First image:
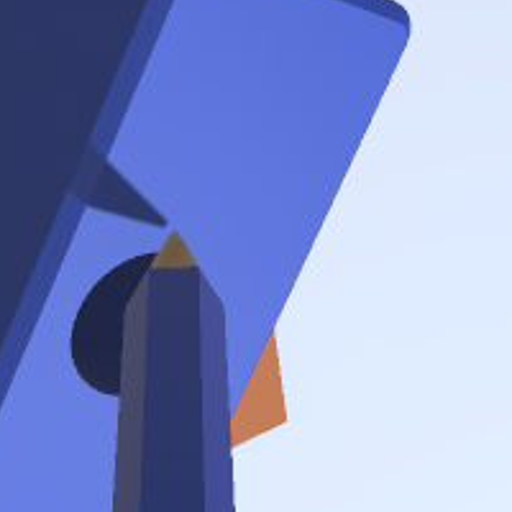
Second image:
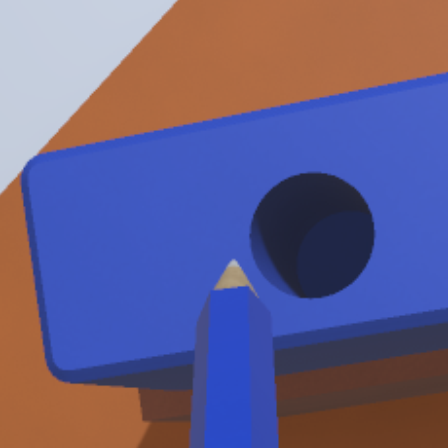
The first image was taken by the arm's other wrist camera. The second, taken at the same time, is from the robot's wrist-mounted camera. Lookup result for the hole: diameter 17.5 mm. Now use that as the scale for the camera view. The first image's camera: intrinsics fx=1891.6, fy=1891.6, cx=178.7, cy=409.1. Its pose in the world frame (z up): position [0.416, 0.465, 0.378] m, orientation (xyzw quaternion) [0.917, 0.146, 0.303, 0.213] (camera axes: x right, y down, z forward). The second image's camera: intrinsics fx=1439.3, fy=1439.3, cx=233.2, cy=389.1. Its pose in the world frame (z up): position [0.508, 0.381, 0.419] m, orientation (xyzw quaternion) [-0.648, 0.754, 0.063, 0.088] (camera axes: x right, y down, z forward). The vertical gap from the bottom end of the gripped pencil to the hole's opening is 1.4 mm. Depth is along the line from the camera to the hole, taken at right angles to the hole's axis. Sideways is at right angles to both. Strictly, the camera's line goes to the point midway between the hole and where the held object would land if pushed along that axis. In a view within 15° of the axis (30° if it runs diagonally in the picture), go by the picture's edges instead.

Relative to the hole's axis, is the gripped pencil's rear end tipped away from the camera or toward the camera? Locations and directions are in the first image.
Toward
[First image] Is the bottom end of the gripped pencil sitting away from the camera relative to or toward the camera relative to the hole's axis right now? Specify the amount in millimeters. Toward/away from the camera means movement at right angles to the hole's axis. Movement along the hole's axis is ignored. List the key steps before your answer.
Leading end at (175, 235), hole at (142, 325)
Gap along the axis ≈ 1.4 mm
Pushed straight in, it lands at (168, 229)
Its miss has a component of 44.0 px toward the camera
Scale that way ≈ 7.15 px/mm
Offset = 44.0 / 7.15 = 6.2 mm
=> Toward, 6.2 mm
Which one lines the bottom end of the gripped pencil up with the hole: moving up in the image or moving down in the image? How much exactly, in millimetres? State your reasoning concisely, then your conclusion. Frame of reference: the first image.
Leading end at (175, 235), hole at (142, 325)
Gap along the axis ≈ 1.4 mm
Pushed straight in, it lands at (168, 229)
Its miss has a component of 88.9 px up in the image
Scale that way ≈ 9.37 px/mm
Offset = 88.9 / 9.37 = 9.5 mm
=> Down, 9.5 mm
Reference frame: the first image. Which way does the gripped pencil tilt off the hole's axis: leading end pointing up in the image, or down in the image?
Up
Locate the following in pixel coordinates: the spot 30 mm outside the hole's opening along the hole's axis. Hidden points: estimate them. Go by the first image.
(291, 464)
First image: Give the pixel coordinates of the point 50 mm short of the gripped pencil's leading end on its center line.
(173, 460)
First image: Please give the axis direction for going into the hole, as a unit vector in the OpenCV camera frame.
[-0.49, -0.48, 0.73]
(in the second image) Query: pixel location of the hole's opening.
(311, 235)
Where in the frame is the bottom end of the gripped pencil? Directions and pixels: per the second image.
(233, 262)
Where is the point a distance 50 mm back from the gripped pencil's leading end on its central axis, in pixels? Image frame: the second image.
(233, 435)
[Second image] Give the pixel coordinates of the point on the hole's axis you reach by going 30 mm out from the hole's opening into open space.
(270, 203)
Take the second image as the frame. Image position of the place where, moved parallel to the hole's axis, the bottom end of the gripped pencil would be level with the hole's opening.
(235, 263)
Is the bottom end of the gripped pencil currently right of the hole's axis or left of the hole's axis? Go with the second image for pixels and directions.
Left
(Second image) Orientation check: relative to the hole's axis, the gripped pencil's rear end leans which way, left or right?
Right
